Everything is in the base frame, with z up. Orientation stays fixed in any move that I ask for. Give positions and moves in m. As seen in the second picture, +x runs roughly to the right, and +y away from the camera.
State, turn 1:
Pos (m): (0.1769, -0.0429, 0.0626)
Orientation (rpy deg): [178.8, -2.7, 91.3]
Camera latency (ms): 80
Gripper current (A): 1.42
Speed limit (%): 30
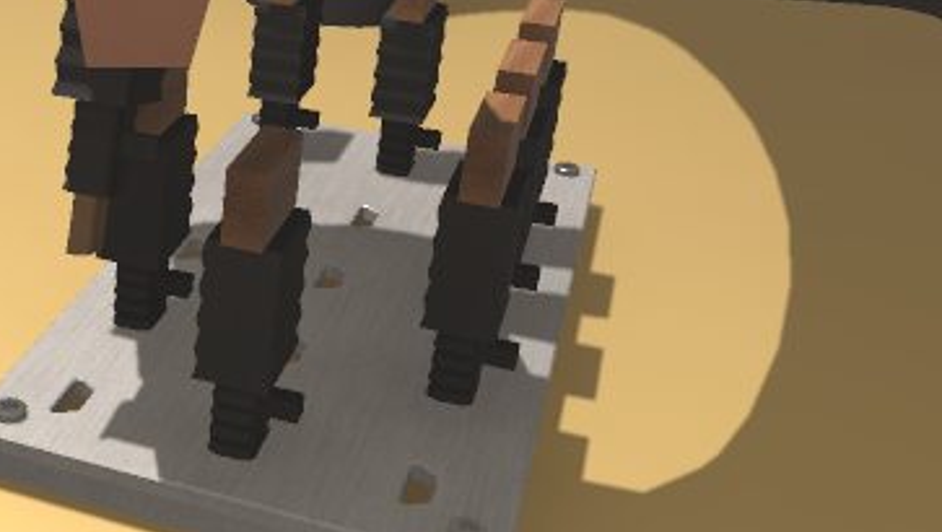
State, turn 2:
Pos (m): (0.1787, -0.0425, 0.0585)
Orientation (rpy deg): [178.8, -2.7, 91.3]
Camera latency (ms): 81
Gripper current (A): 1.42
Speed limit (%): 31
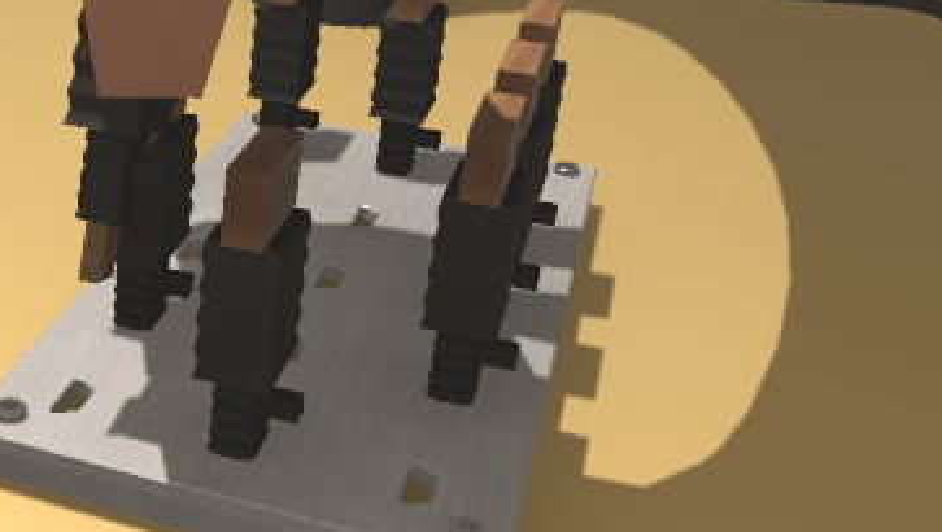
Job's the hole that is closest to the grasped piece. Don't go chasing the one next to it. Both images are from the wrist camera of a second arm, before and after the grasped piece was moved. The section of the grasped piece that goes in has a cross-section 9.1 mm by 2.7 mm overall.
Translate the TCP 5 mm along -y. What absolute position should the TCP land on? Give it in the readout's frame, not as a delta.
(0.1787, -0.0475, 0.0585)

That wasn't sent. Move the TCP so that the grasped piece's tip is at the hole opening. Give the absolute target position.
(0.1761, -0.0392, 0.0372)

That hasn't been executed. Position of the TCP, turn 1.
(0.1769, -0.0429, 0.0626)

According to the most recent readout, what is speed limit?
31%
